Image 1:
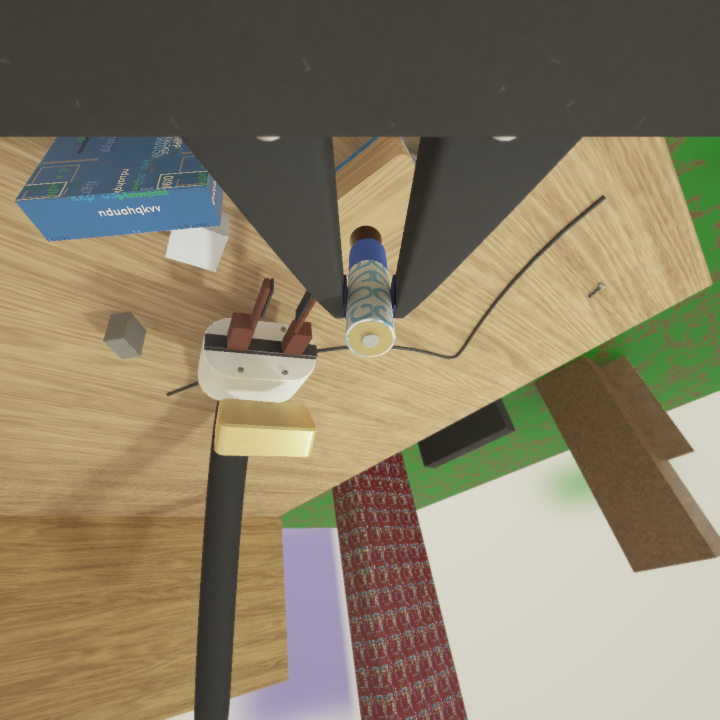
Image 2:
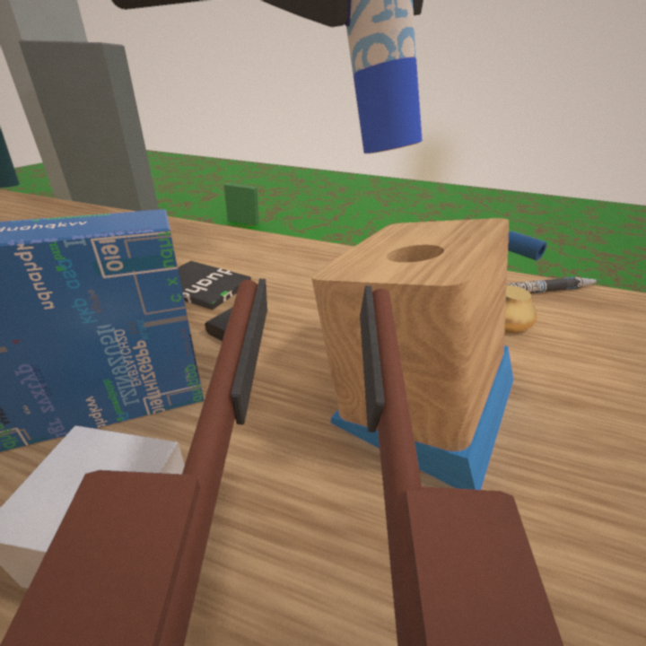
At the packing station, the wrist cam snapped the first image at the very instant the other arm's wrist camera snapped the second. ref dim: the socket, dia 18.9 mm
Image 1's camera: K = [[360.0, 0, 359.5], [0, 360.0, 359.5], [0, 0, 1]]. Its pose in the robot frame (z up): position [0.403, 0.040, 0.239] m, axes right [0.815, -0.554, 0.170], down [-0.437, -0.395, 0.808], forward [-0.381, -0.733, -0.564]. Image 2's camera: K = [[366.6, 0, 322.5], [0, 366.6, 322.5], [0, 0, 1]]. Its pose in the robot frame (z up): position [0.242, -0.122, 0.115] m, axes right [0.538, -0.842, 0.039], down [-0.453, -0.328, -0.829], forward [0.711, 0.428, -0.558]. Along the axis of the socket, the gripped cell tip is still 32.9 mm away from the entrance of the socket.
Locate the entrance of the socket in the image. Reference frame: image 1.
(365, 241)
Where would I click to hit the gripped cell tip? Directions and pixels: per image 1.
(367, 255)
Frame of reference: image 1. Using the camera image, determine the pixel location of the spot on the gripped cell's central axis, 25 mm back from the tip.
(368, 282)
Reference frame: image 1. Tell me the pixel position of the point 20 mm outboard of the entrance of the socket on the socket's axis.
(366, 257)
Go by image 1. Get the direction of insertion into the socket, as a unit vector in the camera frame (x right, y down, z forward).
[-0.02, -0.68, 0.73]
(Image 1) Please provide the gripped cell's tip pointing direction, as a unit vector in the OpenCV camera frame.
[0.00, -0.68, 0.73]
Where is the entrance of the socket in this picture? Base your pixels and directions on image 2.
(414, 253)
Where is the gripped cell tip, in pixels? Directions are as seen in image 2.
(392, 148)
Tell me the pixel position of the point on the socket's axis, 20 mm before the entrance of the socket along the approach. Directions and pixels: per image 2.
(410, 191)
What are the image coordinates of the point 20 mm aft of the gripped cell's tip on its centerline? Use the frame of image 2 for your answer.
(384, 73)
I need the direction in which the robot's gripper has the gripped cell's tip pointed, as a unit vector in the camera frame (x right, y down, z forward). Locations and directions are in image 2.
[0.20, 0.88, 0.44]
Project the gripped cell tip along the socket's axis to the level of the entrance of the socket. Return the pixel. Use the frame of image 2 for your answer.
(401, 249)
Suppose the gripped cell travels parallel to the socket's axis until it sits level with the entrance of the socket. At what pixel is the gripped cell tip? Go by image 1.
(365, 228)
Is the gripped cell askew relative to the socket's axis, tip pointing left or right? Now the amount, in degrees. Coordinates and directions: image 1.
1° right
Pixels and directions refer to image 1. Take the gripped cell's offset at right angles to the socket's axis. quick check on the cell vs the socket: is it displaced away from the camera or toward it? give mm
toward the camera, 7.7 mm
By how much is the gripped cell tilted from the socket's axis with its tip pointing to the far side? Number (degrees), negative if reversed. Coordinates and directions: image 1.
0
